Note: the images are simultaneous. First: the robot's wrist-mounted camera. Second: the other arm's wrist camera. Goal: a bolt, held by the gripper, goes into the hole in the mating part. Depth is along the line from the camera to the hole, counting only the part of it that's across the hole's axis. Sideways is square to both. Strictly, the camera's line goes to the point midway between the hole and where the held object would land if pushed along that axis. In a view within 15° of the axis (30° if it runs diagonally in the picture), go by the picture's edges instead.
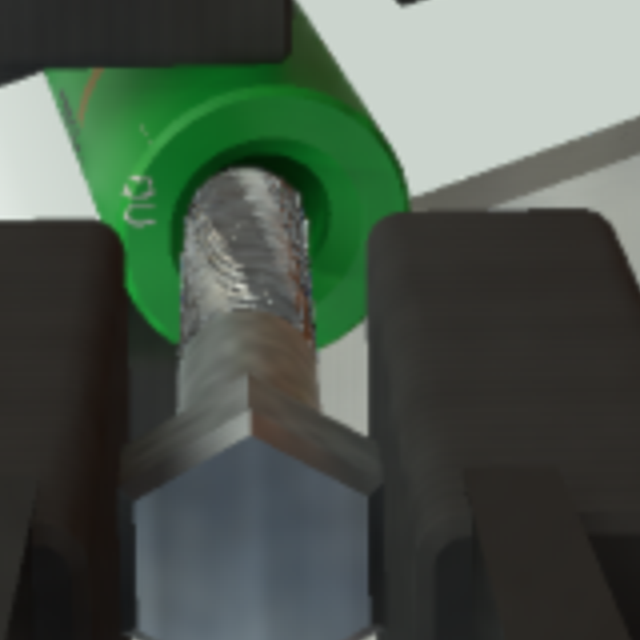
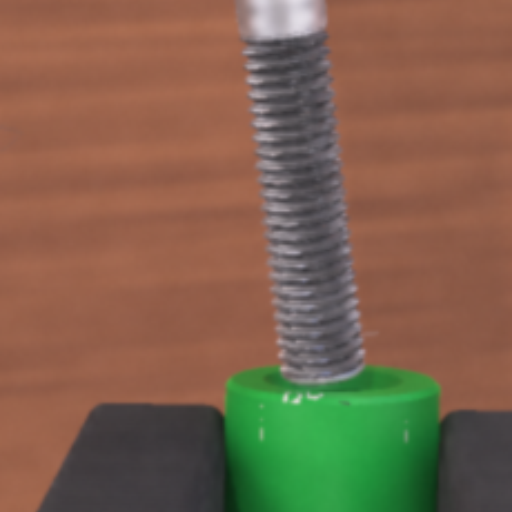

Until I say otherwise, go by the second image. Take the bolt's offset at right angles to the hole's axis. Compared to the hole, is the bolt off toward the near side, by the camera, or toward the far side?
Toward the near side, 1 mm.
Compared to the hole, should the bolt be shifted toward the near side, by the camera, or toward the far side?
Toward the far side, 1 mm.
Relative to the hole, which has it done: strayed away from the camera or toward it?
toward
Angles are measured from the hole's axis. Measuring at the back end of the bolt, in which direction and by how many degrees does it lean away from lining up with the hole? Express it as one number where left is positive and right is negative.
+7°
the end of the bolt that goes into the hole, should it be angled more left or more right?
left
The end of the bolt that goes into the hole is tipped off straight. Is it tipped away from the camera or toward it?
away
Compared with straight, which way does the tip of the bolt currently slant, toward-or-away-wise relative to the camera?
Away from the camera
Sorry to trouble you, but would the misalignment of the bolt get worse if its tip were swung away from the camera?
Yes
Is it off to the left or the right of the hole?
left
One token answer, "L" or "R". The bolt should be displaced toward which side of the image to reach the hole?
R
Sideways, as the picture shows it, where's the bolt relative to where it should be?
Too far left
